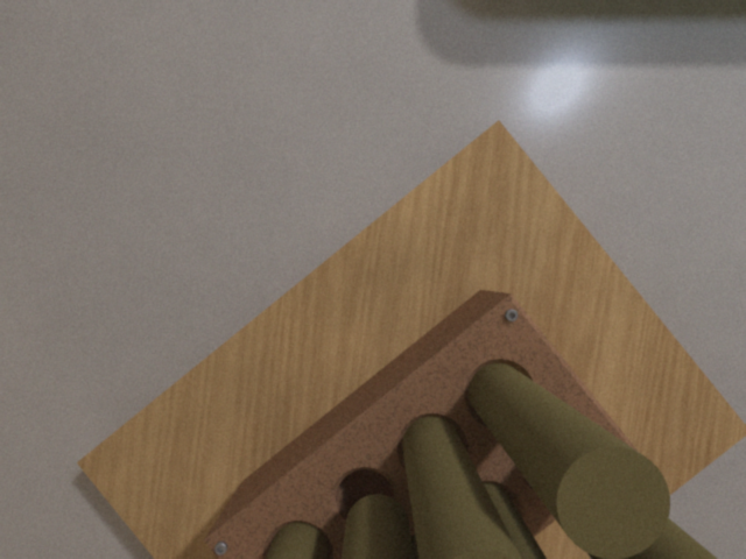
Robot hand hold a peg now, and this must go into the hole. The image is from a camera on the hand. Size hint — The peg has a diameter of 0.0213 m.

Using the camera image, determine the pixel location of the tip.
(377, 525)

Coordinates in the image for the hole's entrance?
(365, 502)

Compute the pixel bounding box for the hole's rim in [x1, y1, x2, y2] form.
[335, 472, 394, 531]

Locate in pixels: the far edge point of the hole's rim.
(364, 531)

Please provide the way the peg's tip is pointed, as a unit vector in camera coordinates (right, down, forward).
[0.01, -0.01, 1.00]

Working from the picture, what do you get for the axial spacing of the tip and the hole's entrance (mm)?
9.8 mm

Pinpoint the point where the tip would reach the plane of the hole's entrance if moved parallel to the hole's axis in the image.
(377, 506)

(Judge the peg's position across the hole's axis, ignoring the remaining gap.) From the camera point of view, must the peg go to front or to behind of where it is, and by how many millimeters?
To front, 1.5 mm

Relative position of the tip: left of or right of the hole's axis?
right

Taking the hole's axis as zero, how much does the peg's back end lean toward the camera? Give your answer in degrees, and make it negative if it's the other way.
0
